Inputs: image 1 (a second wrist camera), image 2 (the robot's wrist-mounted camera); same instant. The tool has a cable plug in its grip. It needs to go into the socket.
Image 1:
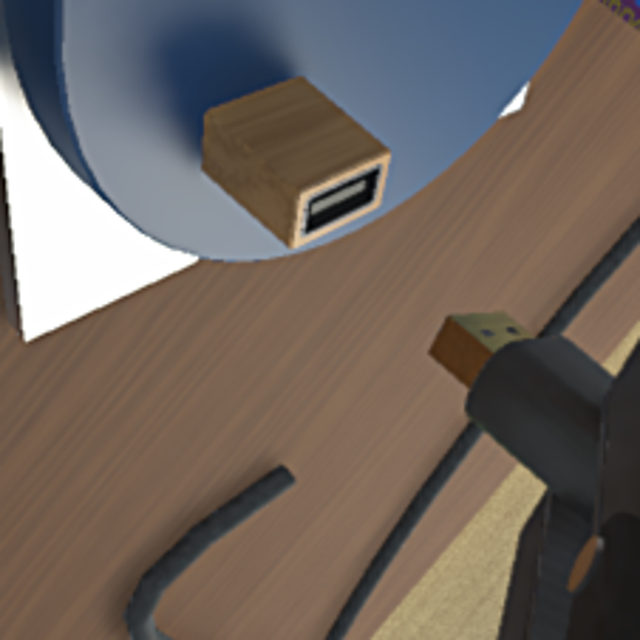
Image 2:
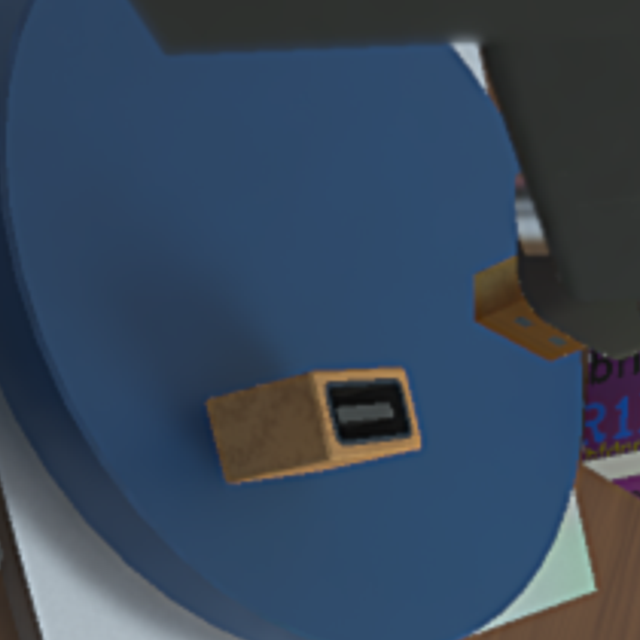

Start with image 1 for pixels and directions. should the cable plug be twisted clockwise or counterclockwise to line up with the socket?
counterclockwise
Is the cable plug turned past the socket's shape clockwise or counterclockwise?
clockwise
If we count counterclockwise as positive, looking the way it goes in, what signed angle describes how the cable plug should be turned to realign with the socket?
25°
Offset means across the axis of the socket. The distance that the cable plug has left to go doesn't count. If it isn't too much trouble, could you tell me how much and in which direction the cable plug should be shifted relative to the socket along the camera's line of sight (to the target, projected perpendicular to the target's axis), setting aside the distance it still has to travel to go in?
8.5 mm away from the camera
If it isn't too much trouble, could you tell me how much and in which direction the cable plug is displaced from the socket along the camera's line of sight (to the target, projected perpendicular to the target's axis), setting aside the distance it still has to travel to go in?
8.5 mm toward the camera
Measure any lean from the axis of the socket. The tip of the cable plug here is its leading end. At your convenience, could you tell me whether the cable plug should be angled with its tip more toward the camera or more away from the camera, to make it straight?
Toward
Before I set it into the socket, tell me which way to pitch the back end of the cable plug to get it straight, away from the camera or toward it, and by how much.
Away from the camera by 7°
